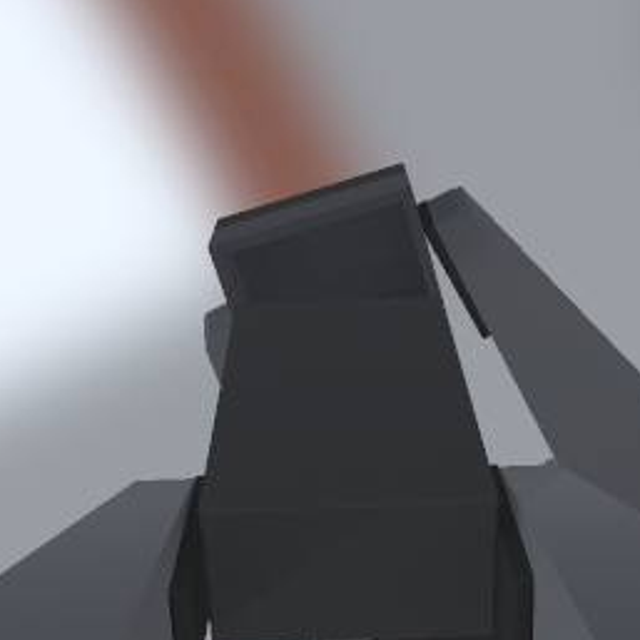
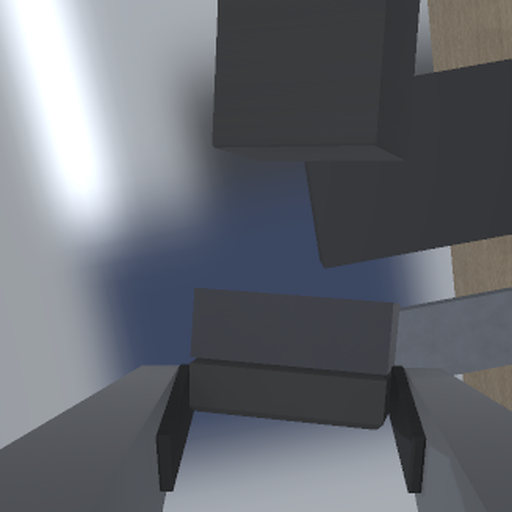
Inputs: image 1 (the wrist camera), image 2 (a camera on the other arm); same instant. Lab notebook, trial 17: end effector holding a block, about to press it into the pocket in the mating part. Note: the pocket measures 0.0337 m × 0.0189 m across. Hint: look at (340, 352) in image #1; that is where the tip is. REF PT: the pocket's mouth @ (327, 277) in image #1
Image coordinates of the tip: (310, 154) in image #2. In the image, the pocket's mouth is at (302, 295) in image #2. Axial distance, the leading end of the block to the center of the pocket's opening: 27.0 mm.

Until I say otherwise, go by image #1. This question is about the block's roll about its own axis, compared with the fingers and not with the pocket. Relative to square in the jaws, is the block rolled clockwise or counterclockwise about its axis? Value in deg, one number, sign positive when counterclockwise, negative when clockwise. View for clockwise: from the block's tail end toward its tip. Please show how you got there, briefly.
Across its tip, its midline runs from (239, 356) to (441, 348)
Square in the fingers, that would run from (239, 356) to (441, 348)
So it's rolled about 0°
Answer: 0
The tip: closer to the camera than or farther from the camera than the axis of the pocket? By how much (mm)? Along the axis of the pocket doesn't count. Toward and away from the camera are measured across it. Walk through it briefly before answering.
Image #1: tip at (340, 352), pocket at (327, 277)
Image #2: tip at (310, 154), pocket at (302, 295)
Let g be the gap along the axis, d the offset away from image #1's camera, and s the offset to the right in image #1
s ≈ 1.9 mm
In image #1 it looks 12.1 mm out along the axis: 0.26 g + 0.96 d - 0.02 s = 12.1
In image #2 it looks 27.0 mm out along the axis: 1.0 g = 27.0
Solving: g = 27.0 mm, d = 5.3 mm
Answer: farther, 5.3 mm
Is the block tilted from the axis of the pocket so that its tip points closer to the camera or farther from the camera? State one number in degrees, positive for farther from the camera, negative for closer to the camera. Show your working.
Tip at (340, 352)
50 mm back along its center line: (347, 498)
If it were straight, that would be at (345, 481)
The difference has a component of 16.8 px farther from the camera
At about 7.18 px/mm, that's 16.8 / 7.18 = 2.3 mm
Its tail end leans asin(2.3 / 50) = 3° that way, so its tip points closer to the camera
Answer: -3
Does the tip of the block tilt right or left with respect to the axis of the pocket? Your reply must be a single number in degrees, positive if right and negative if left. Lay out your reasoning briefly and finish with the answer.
Tip at (340, 352)
50 mm back along its center line: (347, 498)
If it were straight, that would be at (345, 481)
The difference has a component of 2.0 px right
At about 7.95 px/mm, that's 2.0 / 7.95 = 0.3 mm
Its tail end leans asin(0.3 / 50) = 0° that way
Answer: 0
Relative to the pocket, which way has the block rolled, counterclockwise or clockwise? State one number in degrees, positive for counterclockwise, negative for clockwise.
-15
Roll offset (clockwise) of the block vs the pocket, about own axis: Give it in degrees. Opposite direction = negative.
15
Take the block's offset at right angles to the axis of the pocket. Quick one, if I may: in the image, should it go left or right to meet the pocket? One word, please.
left
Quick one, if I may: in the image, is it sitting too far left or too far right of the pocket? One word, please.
right
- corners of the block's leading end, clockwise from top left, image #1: (235, 303), (441, 295), (441, 399), (243, 407)
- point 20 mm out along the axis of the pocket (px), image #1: (327, 309)
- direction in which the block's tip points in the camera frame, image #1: [-0.04, -0.45, 0.89]
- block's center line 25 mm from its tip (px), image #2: (318, 16)
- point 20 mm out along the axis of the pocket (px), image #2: (310, 195)
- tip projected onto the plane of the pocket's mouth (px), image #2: (299, 295)
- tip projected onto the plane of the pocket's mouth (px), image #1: (338, 304)
